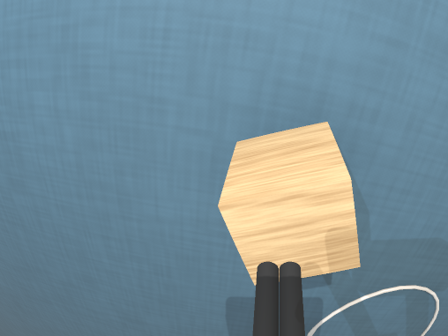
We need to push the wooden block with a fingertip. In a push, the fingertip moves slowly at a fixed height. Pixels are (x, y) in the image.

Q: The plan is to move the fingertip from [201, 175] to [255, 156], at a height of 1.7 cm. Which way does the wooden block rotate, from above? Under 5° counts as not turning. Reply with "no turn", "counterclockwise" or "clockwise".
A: clockwise

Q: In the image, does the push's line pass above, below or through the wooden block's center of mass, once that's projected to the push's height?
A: Above it

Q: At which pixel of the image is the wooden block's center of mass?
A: [293, 198]

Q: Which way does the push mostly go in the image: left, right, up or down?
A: right
